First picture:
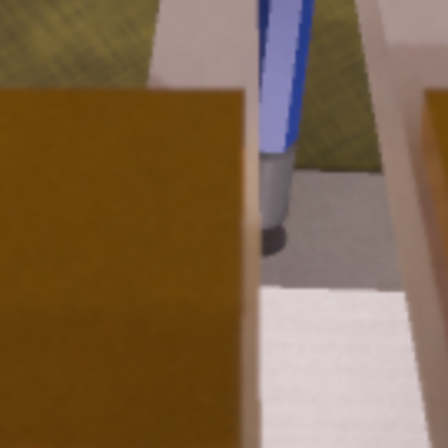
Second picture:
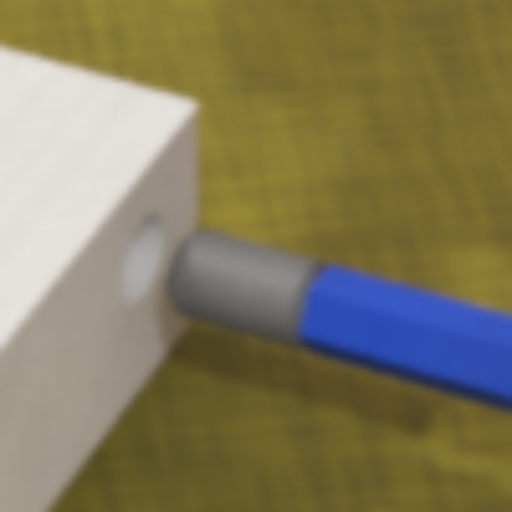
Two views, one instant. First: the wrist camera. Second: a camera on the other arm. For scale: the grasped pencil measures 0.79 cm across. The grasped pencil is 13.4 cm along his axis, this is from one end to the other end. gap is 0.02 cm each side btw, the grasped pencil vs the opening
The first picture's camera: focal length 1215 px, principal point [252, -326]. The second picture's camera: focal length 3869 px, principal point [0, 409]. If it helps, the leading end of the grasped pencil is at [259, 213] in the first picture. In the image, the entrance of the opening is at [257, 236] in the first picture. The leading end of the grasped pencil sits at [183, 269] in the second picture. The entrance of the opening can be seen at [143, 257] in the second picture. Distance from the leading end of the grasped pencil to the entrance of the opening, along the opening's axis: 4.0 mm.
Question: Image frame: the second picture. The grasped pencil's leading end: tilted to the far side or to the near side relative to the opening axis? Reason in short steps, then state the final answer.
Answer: If it were straight, the grasped pencil would be seen about 71° from end-on
It's seen about 66° from end-on
Its back end leans 71 - 66 = 5° to the near side, so its leading end points to the far side
So: far side
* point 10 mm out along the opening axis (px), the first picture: [260, 175]
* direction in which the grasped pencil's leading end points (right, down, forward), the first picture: [-0.09, 0.94, 0.32]
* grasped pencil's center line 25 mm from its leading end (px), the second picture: [443, 345]
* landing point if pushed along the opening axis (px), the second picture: [142, 257]
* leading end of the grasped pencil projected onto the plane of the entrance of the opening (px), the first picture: [258, 236]
